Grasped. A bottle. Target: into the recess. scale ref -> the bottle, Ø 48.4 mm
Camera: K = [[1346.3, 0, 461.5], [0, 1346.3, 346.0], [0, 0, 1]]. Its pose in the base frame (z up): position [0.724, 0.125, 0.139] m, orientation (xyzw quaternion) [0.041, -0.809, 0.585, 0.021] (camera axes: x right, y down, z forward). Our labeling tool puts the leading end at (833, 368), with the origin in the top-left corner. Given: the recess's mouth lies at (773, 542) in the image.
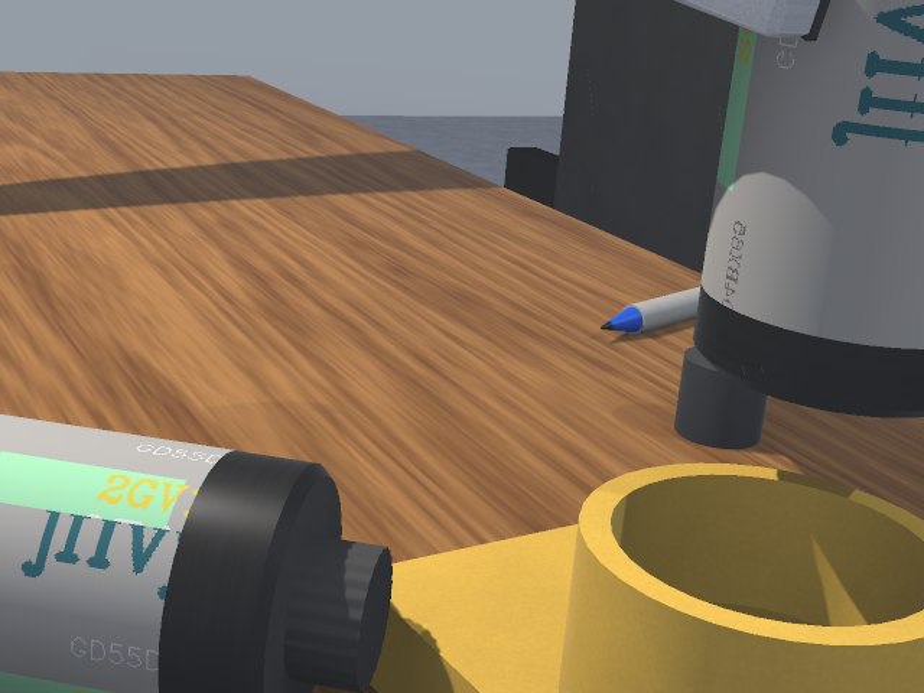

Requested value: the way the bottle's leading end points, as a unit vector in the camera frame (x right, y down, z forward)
[-0.09, 0.94, 0.32]
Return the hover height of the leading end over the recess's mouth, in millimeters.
19.1
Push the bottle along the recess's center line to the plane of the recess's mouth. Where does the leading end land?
(815, 471)
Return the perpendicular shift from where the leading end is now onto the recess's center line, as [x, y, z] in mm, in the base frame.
[12.6, 30.2, 0.0]
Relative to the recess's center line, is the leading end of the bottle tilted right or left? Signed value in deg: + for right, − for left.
0
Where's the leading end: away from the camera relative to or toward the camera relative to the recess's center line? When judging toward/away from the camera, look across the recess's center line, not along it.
away
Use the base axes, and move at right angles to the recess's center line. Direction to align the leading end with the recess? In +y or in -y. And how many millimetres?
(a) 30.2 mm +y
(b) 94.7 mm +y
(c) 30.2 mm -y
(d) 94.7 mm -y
a
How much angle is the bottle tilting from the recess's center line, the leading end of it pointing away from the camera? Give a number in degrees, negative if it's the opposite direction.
1
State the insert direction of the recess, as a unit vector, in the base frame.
[0.00, 0.00, -1.00]
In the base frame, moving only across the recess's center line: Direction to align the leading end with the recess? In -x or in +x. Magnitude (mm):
12.6 mm +x
